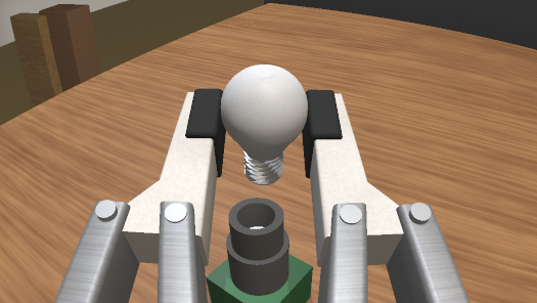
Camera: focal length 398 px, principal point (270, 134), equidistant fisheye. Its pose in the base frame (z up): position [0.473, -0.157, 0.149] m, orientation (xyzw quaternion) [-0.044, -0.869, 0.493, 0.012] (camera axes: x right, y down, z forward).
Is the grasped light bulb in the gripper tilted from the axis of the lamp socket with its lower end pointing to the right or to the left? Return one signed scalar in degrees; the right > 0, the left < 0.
-1
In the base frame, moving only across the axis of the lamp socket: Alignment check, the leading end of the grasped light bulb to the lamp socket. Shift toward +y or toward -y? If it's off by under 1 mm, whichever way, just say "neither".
-y
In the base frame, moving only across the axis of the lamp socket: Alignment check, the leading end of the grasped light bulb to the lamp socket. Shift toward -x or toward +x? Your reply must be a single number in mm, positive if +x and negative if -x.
3.0
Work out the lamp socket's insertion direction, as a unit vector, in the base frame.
[0.00, 0.00, -1.00]
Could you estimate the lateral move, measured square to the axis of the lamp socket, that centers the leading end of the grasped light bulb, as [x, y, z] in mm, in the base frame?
[3.0, -3.5, 0.0]
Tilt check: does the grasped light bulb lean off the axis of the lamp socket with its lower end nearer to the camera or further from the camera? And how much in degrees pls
Further, 14°
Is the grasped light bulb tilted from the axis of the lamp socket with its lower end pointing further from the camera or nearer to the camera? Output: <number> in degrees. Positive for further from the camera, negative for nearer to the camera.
14
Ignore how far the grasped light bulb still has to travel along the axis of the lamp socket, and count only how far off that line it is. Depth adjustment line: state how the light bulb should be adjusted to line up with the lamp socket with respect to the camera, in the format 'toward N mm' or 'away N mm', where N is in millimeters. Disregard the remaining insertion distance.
away 3.3 mm
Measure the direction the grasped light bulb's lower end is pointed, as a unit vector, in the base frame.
[0.02, -0.25, -0.97]
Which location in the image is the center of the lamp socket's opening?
(256, 215)
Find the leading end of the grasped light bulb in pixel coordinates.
(263, 171)
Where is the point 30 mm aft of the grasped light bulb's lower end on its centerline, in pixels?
(264, 96)
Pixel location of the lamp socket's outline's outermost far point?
(255, 203)
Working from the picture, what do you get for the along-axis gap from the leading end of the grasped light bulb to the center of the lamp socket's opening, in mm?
21.5 mm
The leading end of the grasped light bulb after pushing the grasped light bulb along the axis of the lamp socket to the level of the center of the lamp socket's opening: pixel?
(265, 221)
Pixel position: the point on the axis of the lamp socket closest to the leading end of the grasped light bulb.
(253, 165)
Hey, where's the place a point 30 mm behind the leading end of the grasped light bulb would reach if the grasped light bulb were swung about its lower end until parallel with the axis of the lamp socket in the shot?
(260, 82)
